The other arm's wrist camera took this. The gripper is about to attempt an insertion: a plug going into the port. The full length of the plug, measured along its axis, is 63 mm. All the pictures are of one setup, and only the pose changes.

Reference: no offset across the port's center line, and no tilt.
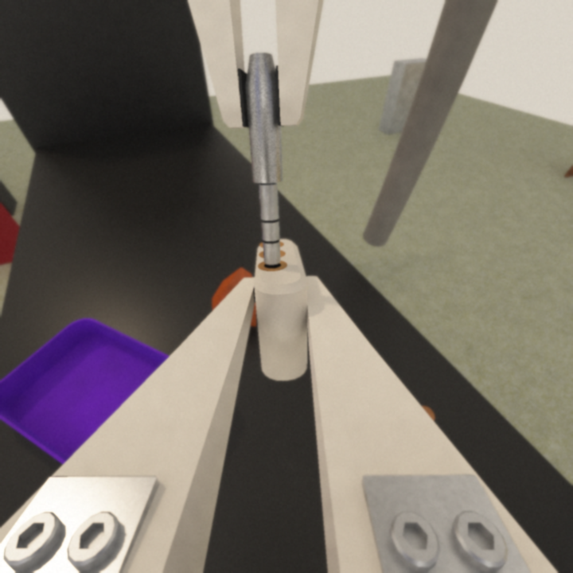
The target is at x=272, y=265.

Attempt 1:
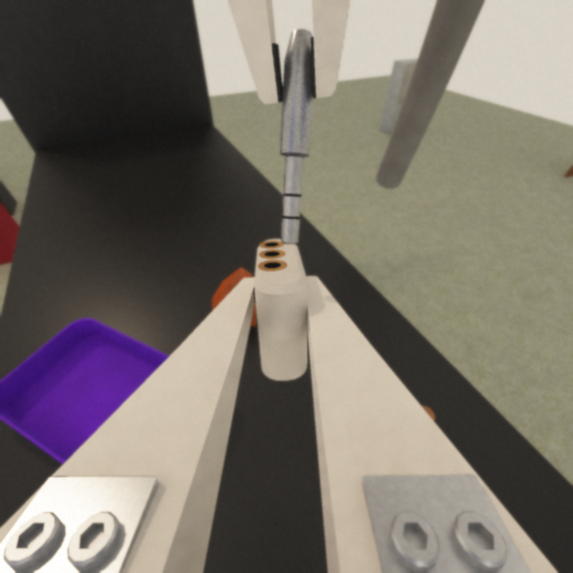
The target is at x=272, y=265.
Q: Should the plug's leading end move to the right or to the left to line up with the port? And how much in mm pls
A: Left, 7 mm

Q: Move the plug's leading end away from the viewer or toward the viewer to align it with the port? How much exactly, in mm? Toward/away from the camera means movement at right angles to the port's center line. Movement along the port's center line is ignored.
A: Away, 1 mm
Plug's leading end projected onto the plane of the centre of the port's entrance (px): x=290, y=266
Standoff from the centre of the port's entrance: 9 mm

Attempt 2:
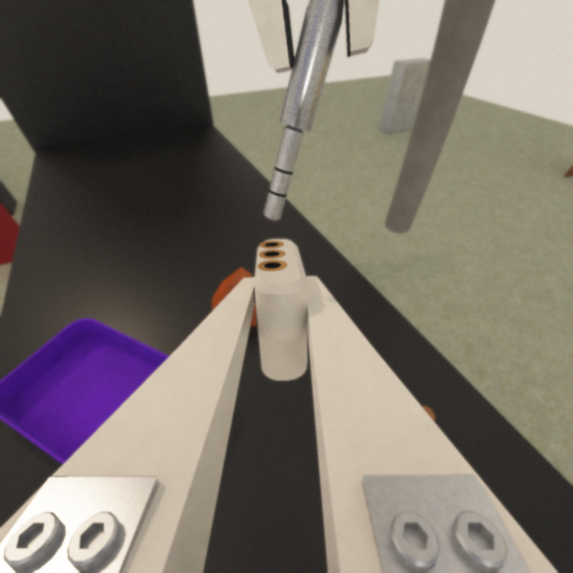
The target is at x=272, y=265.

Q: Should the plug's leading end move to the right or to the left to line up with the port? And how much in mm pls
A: 0 mm

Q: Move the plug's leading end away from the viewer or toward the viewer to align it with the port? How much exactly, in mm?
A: Toward, 2 mm
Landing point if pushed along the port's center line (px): x=273, y=263
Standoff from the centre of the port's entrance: 18 mm

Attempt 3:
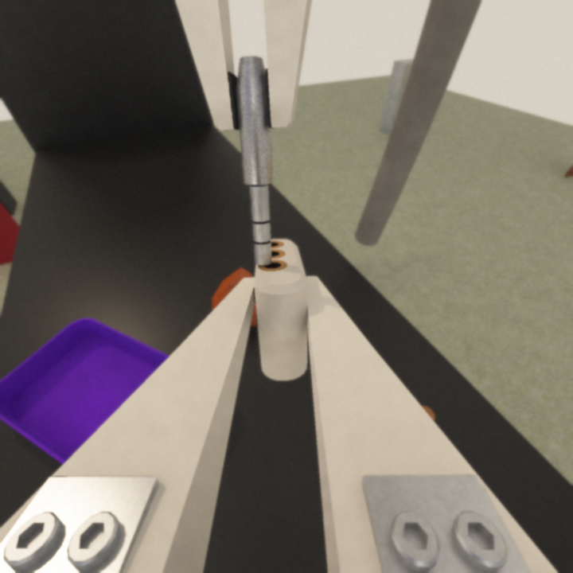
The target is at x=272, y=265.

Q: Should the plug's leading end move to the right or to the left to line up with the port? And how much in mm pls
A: Right, 3 mm

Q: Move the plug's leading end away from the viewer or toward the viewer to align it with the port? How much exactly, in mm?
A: Toward, 1 mm
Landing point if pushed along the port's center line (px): x=263, y=264
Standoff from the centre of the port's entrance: 0 mm

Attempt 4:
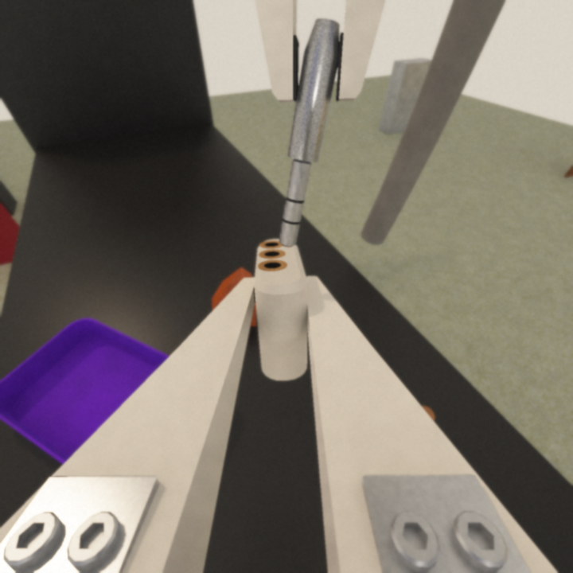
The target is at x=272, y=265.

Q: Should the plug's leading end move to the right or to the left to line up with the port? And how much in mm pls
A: Left, 6 mm

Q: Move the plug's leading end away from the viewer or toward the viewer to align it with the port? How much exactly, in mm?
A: Toward, 1 mm
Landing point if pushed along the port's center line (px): x=287, y=264
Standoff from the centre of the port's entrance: 8 mm

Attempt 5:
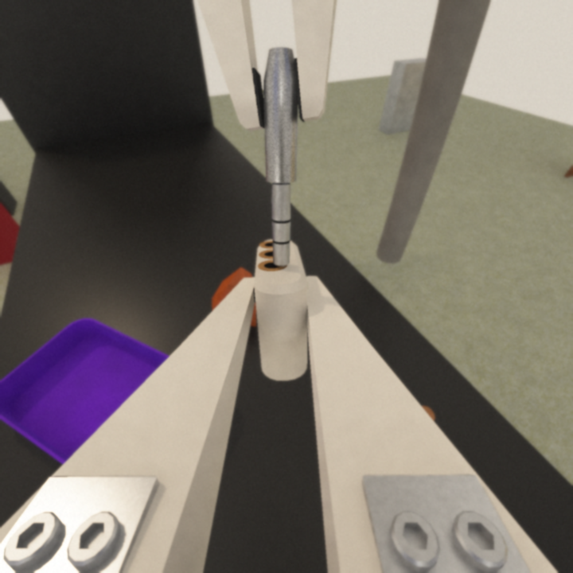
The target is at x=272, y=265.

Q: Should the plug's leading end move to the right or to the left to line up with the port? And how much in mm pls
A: Left, 3 mm

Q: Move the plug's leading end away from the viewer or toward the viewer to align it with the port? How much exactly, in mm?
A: Away, 2 mm
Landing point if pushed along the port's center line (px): x=281, y=266
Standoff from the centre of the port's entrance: 1 mm
